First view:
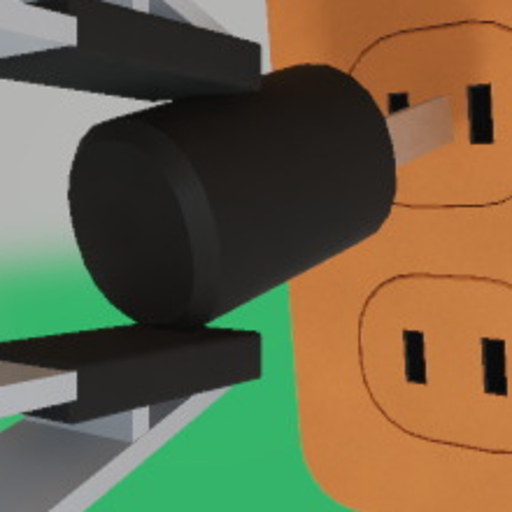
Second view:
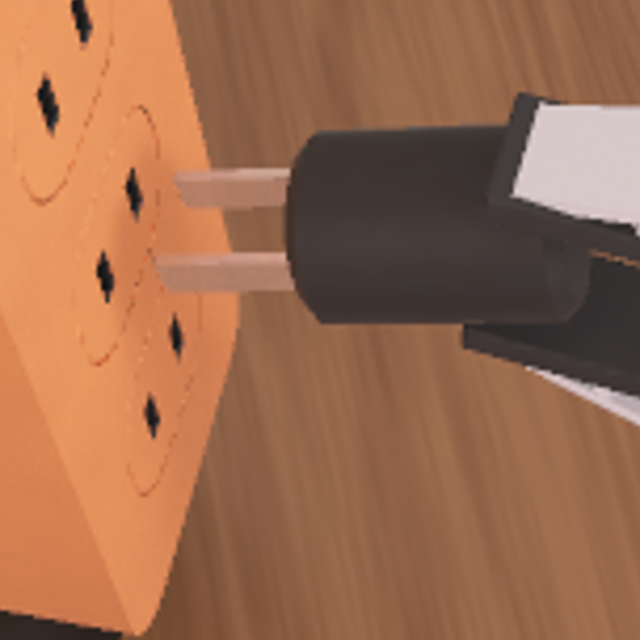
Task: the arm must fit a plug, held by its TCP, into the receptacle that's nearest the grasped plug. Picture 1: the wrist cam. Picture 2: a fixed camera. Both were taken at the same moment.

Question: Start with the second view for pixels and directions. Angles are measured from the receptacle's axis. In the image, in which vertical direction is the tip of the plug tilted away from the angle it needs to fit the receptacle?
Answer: Down
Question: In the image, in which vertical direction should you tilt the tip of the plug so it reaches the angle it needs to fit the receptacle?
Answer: Up
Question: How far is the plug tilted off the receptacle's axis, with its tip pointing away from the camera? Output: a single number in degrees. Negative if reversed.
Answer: 5.7
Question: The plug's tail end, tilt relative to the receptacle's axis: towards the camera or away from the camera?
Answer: towards
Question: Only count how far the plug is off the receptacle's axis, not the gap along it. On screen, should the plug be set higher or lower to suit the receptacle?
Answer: lower
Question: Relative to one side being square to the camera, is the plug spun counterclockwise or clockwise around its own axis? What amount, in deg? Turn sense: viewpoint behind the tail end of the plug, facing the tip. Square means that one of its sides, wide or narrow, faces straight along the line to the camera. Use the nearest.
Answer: clockwise, 34.2 deg
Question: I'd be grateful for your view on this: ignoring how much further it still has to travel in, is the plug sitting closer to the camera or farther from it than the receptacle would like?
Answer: farther
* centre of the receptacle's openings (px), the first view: (438, 117)
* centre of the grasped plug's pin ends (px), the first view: (407, 120)
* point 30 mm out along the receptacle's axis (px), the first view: (320, 130)
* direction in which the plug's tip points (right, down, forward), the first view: [0.71, -0.30, 0.64]
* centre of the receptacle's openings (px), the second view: (120, 234)
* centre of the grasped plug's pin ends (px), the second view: (169, 231)
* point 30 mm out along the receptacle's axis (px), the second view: (349, 267)
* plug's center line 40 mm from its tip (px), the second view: (477, 223)
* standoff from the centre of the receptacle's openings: 6.2 mm
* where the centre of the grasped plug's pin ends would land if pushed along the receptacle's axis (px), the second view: (123, 225)
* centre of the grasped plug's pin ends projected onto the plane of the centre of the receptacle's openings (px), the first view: (428, 117)
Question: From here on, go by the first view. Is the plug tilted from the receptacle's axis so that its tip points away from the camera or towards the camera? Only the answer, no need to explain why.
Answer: towards
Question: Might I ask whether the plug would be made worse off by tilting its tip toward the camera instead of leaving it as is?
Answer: Yes
